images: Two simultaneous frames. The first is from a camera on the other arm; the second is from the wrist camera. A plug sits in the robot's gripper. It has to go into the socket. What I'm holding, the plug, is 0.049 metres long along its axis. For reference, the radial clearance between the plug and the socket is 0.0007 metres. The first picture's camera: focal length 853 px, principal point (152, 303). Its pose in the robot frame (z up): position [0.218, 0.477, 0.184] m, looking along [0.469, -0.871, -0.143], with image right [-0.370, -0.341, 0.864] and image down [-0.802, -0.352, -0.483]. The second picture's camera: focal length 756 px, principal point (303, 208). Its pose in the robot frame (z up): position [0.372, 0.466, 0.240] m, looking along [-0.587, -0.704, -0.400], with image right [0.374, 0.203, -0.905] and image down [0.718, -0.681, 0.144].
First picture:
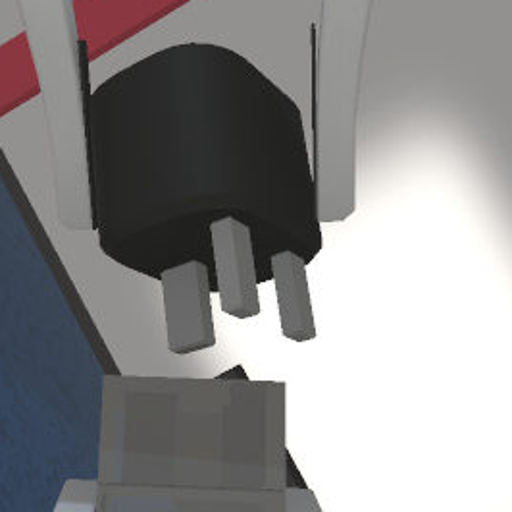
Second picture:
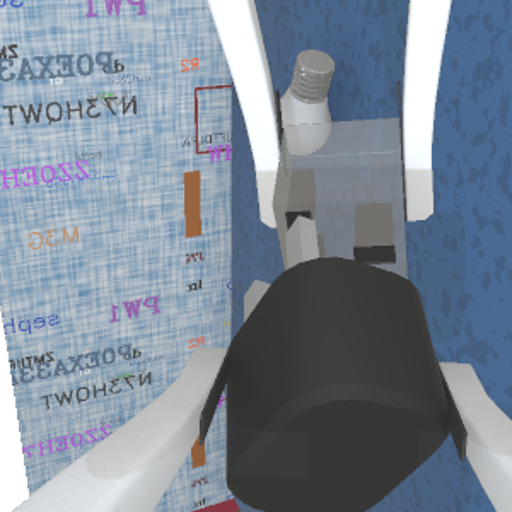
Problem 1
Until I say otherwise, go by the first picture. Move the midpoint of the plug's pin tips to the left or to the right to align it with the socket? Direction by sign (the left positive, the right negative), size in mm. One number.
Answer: 6

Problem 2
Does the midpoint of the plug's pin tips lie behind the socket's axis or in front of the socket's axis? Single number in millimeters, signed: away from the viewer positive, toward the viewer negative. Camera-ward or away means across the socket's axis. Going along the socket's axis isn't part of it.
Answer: -5

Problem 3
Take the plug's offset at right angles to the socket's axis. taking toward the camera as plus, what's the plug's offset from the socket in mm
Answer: +5 mm

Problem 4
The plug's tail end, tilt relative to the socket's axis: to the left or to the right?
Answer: left

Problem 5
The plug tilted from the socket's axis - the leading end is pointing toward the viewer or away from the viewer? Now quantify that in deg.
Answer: 2° toward

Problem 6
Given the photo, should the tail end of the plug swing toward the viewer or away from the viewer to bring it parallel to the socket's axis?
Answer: toward

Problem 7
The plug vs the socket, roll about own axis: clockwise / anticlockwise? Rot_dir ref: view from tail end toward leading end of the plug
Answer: clockwise
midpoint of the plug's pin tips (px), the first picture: (226, 339)
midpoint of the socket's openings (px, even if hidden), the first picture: (191, 397)
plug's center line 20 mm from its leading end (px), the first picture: (213, 239)
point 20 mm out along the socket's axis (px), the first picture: (194, 294)
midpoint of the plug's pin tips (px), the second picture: (314, 269)
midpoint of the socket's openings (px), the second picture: (343, 256)
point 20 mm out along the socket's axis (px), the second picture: (341, 318)
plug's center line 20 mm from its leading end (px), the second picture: (322, 338)
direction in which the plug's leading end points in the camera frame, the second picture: [-0.07, -0.67, 0.74]
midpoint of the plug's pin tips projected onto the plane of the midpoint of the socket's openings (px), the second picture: (316, 241)
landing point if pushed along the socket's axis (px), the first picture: (225, 392)

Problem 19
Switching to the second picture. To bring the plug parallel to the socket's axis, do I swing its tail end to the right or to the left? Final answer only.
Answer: left

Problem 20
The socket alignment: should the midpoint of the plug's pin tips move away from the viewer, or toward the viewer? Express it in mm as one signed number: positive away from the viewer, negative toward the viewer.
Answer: 5
